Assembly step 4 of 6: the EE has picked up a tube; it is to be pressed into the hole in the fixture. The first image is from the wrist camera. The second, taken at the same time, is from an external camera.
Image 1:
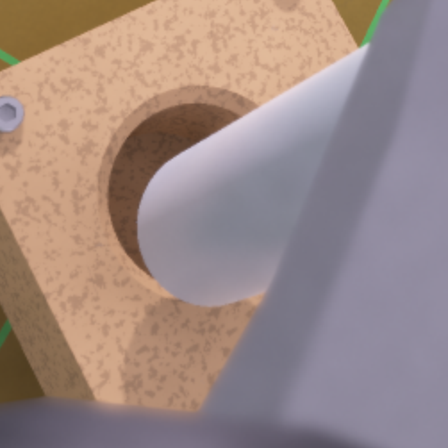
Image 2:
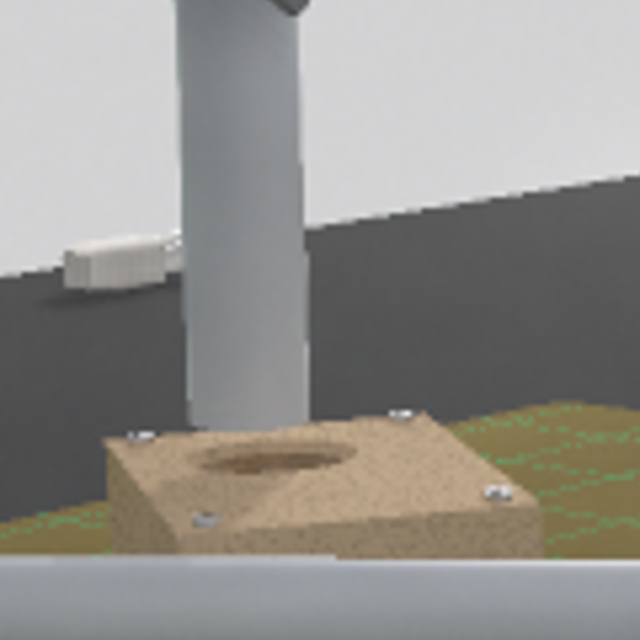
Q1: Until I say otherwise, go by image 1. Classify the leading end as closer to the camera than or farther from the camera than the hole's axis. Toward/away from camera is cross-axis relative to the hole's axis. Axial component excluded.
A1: closer
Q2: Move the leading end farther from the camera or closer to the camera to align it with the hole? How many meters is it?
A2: 0.0041 m farther
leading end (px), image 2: (249, 419)
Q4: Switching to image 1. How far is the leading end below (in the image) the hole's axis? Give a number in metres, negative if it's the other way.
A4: +0.0044
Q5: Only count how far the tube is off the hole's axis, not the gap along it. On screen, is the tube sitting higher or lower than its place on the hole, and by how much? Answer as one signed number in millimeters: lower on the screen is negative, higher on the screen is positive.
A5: -4.4 mm
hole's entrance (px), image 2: (271, 456)
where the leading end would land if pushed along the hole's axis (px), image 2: (251, 462)
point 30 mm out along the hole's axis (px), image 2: (262, 279)
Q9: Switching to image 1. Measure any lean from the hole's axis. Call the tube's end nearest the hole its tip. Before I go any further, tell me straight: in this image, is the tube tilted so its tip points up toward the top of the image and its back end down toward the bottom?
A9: Yes
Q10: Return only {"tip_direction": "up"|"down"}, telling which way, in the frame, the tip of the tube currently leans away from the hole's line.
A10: {"tip_direction": "up"}
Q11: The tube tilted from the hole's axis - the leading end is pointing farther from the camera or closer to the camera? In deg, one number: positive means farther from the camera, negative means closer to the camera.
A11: -1
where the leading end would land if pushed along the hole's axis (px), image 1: (193, 234)
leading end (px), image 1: (212, 224)
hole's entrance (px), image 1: (204, 190)
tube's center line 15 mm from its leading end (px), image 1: (257, 204)
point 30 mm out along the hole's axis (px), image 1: (289, 139)
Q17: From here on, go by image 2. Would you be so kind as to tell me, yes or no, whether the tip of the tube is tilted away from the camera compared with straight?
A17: Yes
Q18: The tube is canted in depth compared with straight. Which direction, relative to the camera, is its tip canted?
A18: Away from the camera
